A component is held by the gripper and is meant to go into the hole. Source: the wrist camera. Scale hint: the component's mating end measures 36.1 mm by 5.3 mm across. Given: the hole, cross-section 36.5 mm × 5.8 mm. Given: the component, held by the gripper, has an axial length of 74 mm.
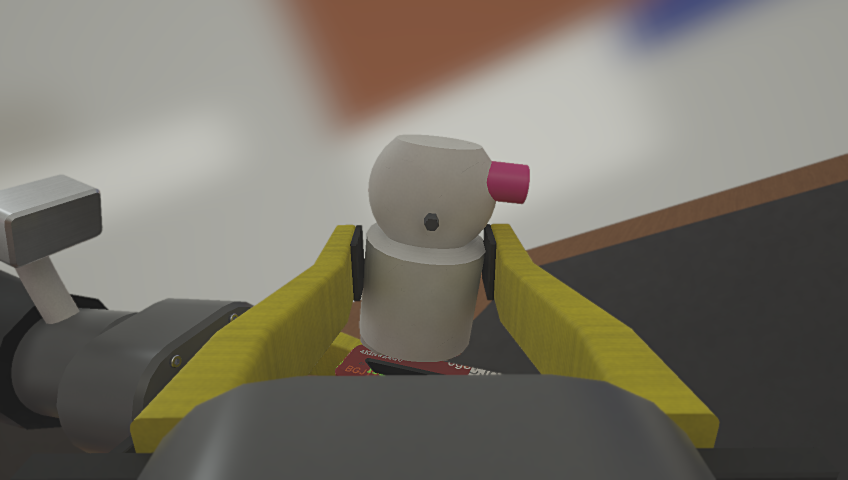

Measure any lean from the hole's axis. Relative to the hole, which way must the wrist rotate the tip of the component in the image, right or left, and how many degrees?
Right, 6.9 degrees
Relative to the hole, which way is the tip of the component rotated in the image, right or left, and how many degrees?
Left, 6.9 degrees
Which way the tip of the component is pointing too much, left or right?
It points too much to the left.
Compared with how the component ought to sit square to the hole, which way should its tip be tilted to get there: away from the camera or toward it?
Toward it
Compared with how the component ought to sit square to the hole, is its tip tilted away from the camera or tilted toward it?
Away from the camera
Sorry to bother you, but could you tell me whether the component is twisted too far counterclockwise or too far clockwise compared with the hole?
Counterclockwise
